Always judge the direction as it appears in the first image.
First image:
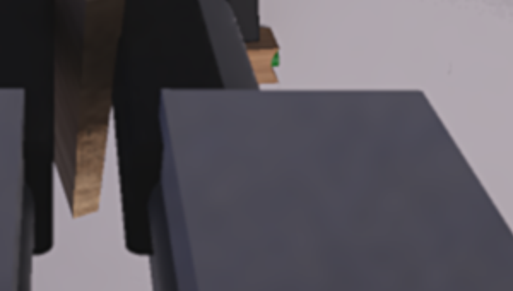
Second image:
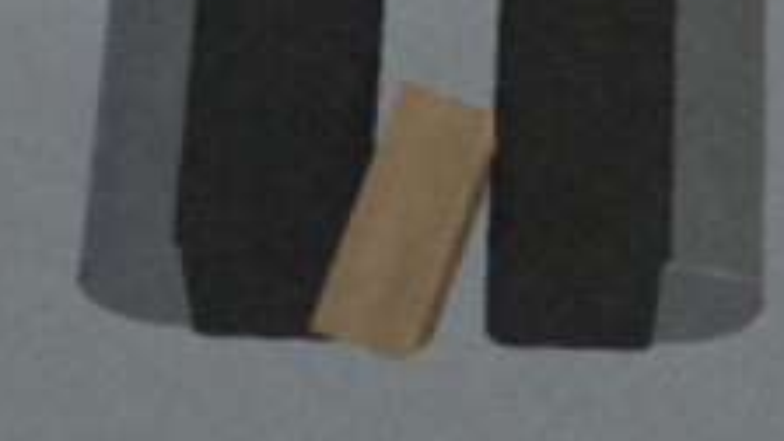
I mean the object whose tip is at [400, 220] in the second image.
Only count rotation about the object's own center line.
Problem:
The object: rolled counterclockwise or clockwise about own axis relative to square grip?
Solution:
Counterclockwise
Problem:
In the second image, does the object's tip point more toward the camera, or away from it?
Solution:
Toward
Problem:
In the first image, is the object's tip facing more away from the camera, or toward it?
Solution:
Away
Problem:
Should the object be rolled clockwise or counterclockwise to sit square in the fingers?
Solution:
Clockwise
